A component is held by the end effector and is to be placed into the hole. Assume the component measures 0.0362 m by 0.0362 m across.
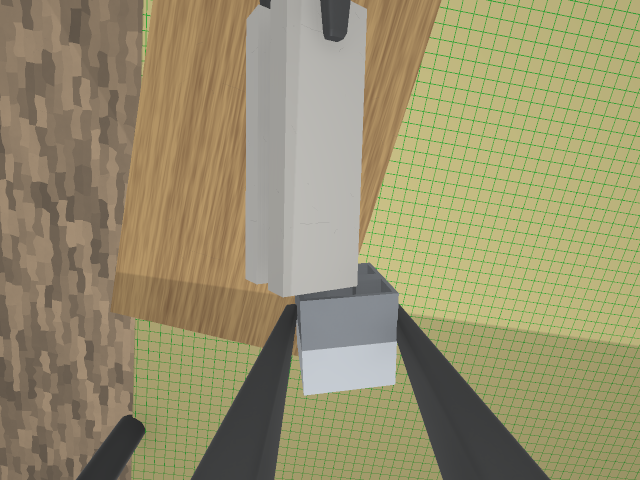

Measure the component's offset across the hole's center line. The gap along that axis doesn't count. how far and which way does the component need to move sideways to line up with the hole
19 mm right
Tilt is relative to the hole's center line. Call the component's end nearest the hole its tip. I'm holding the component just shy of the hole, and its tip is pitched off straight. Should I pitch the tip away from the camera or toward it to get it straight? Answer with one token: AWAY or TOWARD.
AWAY
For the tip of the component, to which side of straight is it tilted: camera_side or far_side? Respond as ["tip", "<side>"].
["tip", "camera_side"]
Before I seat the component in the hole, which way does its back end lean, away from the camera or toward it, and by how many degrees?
Away from the camera, by 9.0 degrees.
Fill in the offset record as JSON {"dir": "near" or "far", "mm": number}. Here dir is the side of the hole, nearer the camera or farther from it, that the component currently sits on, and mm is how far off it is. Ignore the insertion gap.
{"dir": "near", "mm": 15}
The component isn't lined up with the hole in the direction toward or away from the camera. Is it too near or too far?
Too near
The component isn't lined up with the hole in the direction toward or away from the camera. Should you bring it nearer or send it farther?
Farther
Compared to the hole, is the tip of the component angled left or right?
Left.
